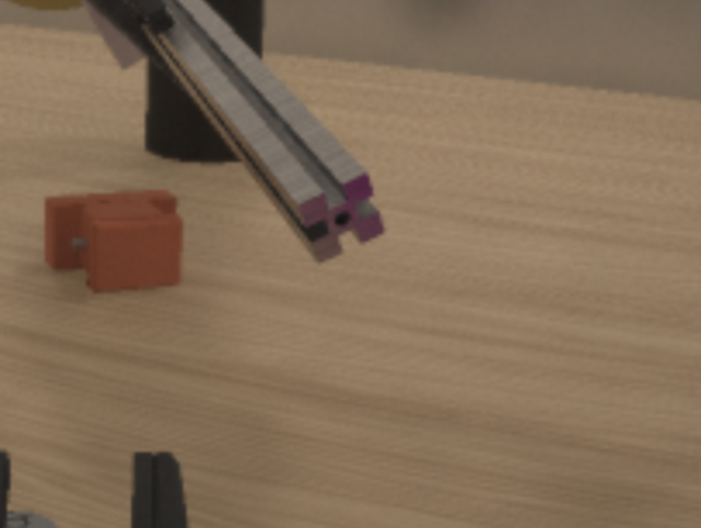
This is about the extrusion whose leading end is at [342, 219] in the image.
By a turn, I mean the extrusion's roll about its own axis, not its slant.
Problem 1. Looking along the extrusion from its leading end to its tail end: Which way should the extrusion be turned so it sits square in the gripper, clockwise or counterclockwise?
Counterclockwise
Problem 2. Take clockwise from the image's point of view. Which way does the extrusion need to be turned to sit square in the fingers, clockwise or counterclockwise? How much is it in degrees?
Counterclockwise, 8.7 degrees
